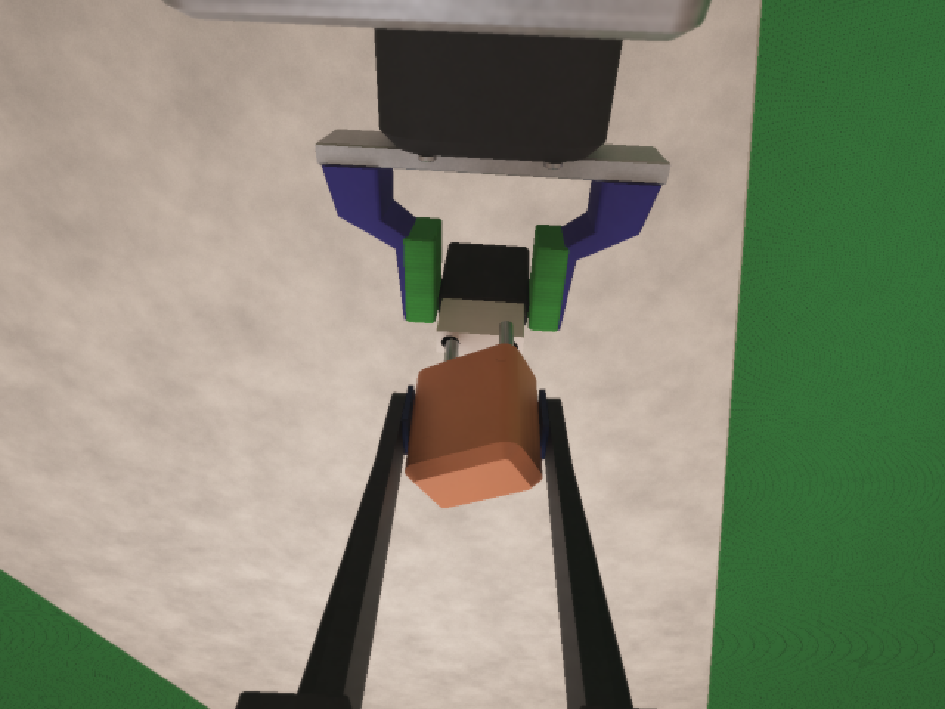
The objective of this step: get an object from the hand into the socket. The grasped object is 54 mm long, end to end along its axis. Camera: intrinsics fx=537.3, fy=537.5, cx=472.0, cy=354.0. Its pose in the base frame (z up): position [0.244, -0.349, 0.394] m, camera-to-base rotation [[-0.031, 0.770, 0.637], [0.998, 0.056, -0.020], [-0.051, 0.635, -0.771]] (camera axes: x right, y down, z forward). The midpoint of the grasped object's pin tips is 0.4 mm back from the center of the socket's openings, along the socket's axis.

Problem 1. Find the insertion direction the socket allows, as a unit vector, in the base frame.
[-0.08, 0.02, -1.00]
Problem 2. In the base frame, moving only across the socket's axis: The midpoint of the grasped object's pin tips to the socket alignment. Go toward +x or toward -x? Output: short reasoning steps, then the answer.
Move to the right ≈ 0.6 mm, along [0.04, 1.00, 0.02]
Move away from the viewer ≈ 5.1 mm, along [1.00, -0.04, -0.08]
x: 0.6 × 0.04 + 5.1 × 1.0 = 5.1 mm
So: +x
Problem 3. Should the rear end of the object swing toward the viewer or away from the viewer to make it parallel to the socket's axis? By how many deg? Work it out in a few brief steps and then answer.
If it were straight, the object would be seen about 42° from end-on
It's seen about 44° from end-on
Its rear end leans 44 - 42 = 2° away from the viewer, so its tip points toward the viewer
So: 2° toward
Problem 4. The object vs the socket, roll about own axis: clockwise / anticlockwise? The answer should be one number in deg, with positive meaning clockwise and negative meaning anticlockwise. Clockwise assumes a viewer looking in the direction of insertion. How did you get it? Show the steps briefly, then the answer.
Across its tip, its midline runs from x=446, y=344 to x=512, y=322
Matched to the socket, that would run from x=442, y=332 to x=515, y=335
So it's rolled about 28° anticlockwise
So: -28
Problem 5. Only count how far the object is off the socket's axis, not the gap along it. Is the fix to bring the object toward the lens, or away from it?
Away from the lens, 5.1 mm.
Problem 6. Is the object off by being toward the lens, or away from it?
Toward the lens, 5.1 mm.
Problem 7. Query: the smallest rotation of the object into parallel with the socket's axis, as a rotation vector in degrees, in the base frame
[2, -2, 0]
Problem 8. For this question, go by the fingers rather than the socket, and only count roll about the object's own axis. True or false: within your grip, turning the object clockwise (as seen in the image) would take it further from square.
False
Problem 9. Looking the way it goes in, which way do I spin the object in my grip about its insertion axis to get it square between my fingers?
Clockwise
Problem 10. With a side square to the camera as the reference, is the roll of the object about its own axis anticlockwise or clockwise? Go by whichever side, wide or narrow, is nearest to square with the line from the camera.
Anticlockwise
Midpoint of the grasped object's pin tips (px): x=478, y=334
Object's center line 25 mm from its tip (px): x=476, y=394
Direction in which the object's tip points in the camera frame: [0.03, -0.72, 0.69]
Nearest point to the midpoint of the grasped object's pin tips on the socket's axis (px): x=479, y=345
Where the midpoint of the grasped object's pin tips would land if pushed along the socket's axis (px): x=478, y=333
